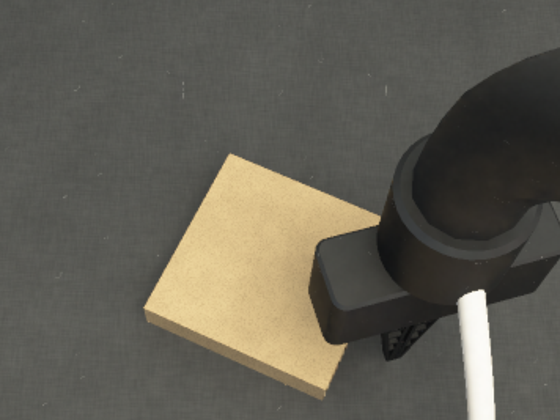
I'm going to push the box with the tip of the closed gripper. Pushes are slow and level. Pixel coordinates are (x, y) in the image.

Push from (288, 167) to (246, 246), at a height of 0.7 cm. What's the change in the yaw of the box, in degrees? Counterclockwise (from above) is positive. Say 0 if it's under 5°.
22
